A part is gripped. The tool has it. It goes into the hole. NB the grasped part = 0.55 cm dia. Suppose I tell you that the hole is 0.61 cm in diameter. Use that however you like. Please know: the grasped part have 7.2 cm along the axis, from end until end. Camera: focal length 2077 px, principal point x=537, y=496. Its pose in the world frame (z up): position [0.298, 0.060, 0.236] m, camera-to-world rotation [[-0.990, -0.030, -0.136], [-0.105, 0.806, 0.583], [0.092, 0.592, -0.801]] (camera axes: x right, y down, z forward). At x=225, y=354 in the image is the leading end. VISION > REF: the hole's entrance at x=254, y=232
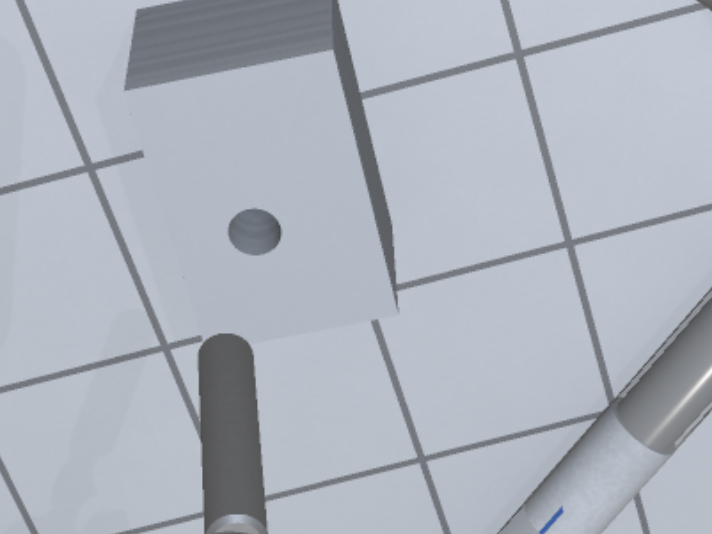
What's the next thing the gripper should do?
Tilt the part's back end 3° left and 2° farther from the camera, pivoting on its leading end. Move the part 3 mm right and 6 mm farther from the camera. Then guide it straight in.

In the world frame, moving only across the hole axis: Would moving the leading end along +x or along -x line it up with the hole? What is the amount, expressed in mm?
2 mm -x

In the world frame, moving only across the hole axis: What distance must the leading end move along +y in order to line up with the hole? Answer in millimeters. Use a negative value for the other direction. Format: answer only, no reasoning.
6

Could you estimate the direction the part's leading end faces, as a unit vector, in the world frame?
[0.06, 0.03, -1.00]

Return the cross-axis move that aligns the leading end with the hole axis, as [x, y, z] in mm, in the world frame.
[-2.4, 5.7, 0.0]

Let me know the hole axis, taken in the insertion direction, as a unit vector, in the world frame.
[0.00, 0.00, -1.00]
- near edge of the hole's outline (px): x=255, y=208
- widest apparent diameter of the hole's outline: 53 px
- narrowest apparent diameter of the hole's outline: 46 px
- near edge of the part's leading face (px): x=226, y=335
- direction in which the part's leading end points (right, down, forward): [-0.15, -0.56, 0.81]
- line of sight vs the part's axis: 31°
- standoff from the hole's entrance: 35 mm
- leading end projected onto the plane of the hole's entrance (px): x=234, y=187
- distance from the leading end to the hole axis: 6 mm
